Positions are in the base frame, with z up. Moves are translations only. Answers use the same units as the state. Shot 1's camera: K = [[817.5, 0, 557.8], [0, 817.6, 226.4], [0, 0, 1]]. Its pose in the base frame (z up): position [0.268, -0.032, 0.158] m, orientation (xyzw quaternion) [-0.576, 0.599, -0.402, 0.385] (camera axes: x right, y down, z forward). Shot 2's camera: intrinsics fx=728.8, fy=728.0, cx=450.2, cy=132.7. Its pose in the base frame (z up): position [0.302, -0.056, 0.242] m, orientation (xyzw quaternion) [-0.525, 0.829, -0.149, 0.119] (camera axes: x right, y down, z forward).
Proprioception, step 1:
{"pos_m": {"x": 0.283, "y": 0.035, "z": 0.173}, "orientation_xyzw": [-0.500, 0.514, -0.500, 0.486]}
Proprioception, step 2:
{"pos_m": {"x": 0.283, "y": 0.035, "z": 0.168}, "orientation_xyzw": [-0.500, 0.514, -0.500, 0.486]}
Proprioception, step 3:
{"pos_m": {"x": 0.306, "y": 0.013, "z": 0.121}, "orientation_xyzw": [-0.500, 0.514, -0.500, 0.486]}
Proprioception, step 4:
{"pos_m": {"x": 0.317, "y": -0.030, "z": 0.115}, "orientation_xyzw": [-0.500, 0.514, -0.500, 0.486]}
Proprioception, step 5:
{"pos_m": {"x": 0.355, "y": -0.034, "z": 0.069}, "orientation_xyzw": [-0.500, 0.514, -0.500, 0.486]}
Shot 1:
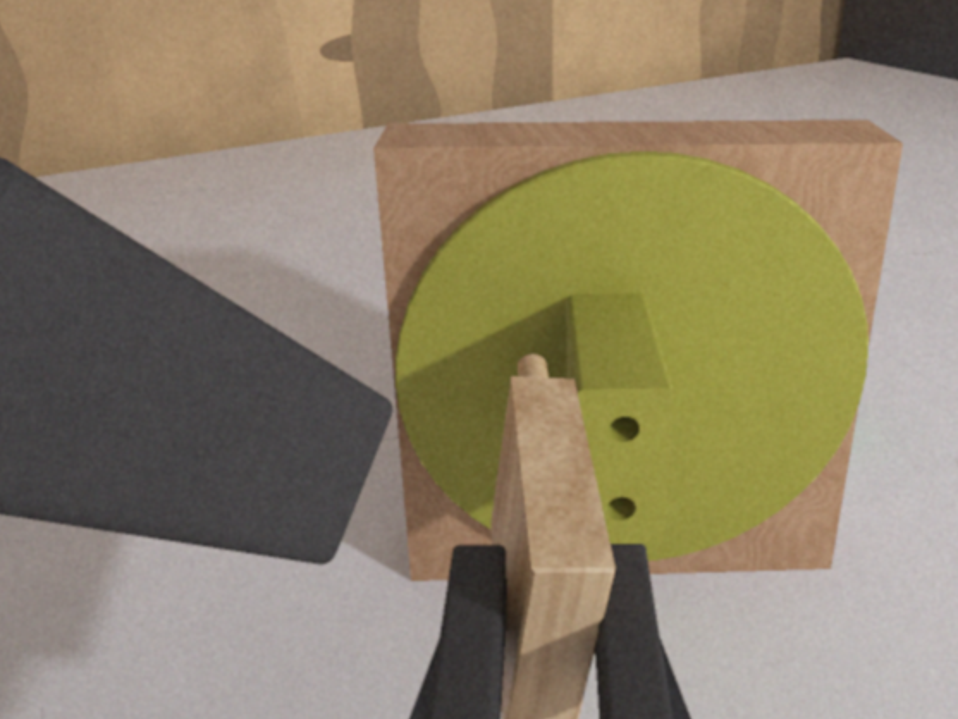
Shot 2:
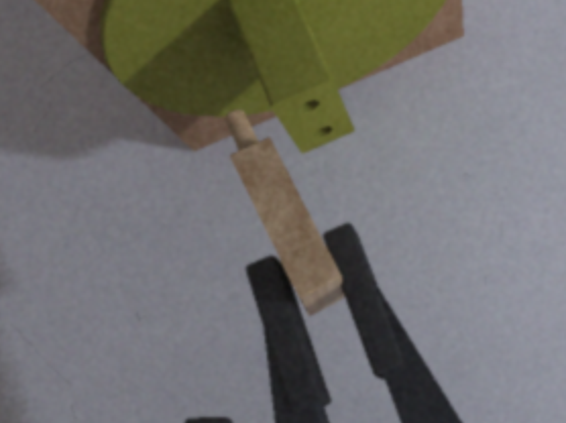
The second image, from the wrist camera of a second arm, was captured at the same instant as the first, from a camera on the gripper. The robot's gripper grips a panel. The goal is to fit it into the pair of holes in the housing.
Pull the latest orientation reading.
[-0.500, 0.514, -0.500, 0.486]

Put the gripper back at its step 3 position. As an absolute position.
{"x": 0.306, "y": 0.013, "z": 0.121}

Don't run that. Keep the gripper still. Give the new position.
{"x": 0.355, "y": -0.034, "z": 0.069}
